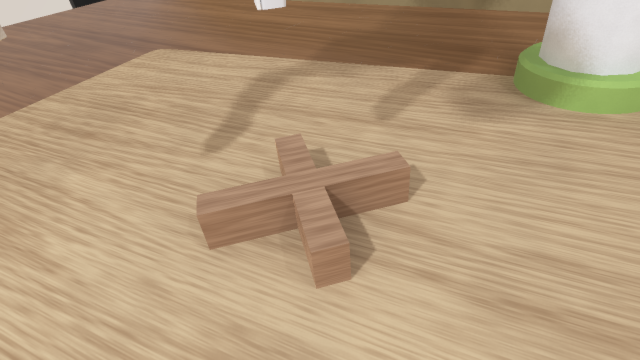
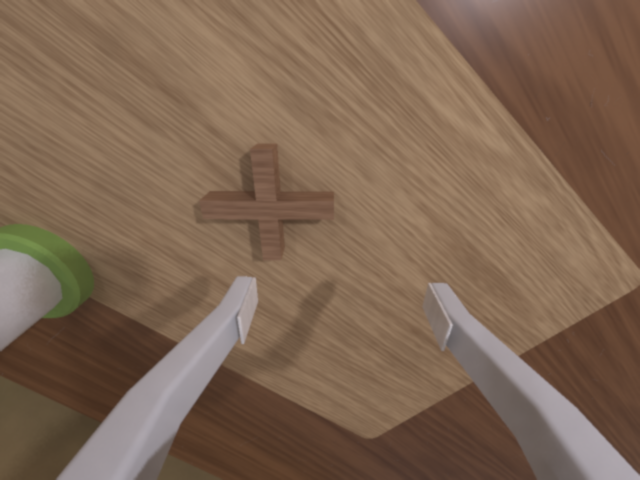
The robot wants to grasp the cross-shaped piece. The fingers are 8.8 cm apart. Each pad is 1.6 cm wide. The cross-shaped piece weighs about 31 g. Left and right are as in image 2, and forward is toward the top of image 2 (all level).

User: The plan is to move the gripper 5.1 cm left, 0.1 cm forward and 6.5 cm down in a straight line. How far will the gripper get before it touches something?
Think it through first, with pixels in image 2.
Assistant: Path of the gripper's tip: (340, 292) to (266, 233)
Height above the table: 9.3 cm to 2.8 cm
Nothing is in the way.
Answer: All the way
